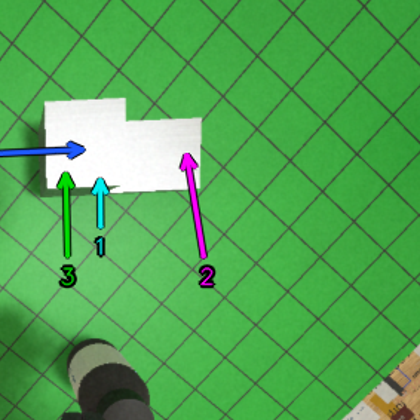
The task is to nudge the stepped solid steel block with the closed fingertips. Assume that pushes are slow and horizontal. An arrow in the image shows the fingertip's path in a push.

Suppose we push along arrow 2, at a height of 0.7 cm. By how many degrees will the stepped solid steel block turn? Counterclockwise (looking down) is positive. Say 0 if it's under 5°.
21
